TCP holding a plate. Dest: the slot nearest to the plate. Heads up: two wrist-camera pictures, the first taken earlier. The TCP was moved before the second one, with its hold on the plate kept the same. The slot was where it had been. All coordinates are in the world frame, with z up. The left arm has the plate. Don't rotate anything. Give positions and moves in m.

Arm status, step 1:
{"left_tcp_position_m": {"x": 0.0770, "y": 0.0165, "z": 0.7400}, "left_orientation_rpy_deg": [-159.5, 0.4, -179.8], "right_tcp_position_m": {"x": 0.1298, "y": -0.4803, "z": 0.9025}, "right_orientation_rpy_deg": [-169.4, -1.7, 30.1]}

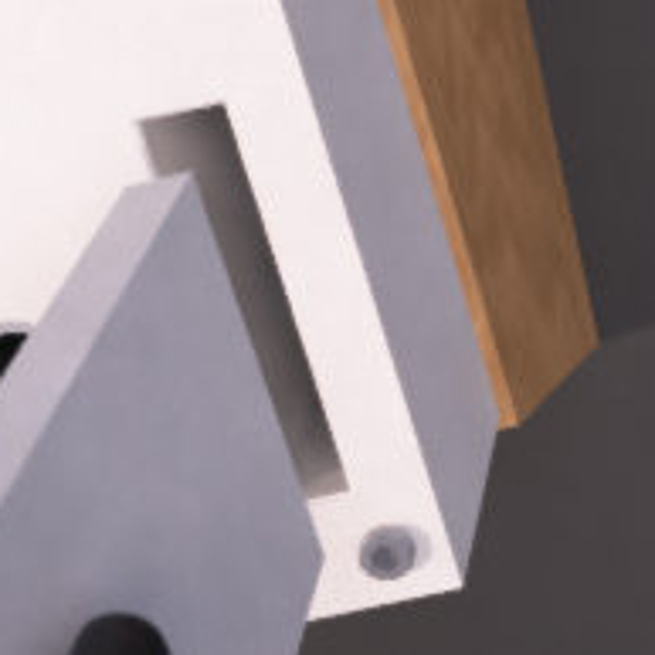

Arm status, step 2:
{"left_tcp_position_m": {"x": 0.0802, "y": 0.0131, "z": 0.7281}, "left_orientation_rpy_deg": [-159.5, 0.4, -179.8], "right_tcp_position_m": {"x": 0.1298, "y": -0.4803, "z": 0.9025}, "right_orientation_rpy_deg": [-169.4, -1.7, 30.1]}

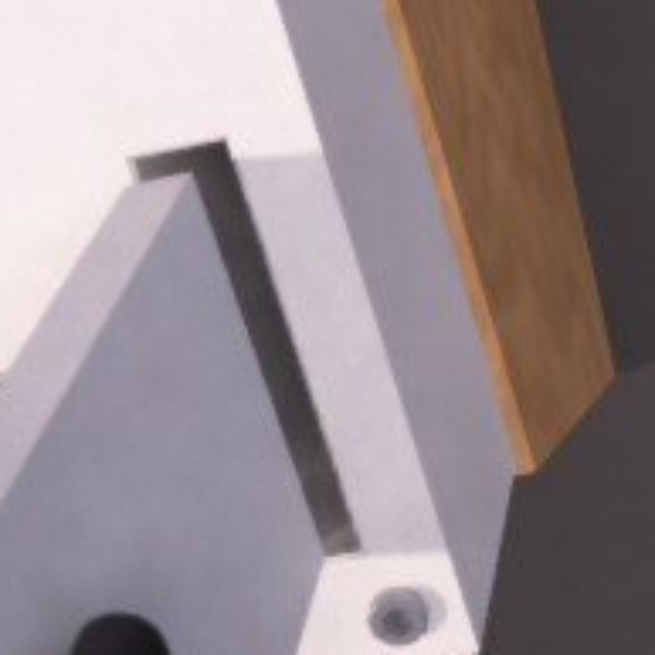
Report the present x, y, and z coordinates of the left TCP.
{"x": 0.0802, "y": 0.0131, "z": 0.7281}
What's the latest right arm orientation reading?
[-169.4, -1.7, 30.1]
